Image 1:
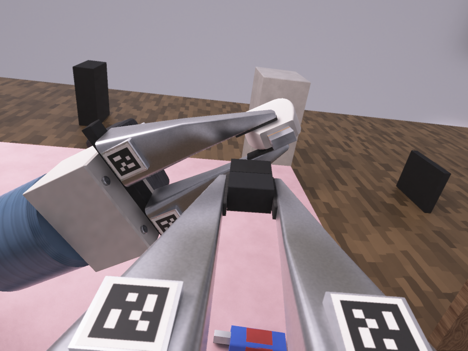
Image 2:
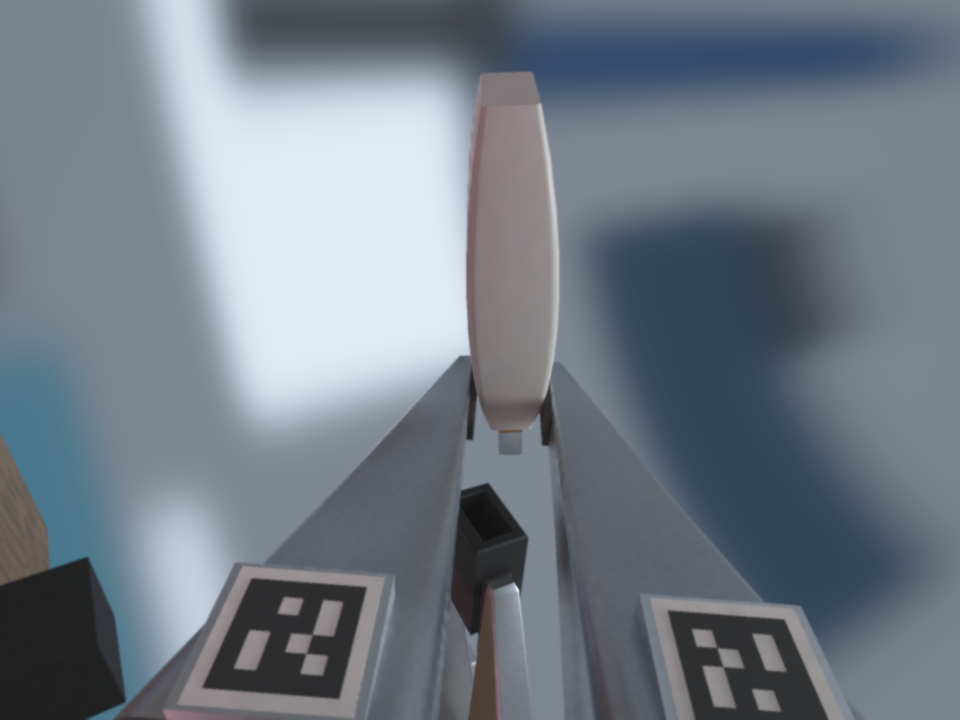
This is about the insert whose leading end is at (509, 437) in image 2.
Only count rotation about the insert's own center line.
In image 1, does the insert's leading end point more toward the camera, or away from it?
toward

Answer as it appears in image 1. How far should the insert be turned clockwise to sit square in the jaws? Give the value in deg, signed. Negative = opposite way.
-3

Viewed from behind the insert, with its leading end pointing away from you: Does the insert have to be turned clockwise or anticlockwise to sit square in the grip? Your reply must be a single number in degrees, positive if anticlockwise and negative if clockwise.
-3

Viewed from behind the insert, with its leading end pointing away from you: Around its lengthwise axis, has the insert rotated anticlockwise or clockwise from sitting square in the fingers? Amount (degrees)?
anticlockwise, 3°
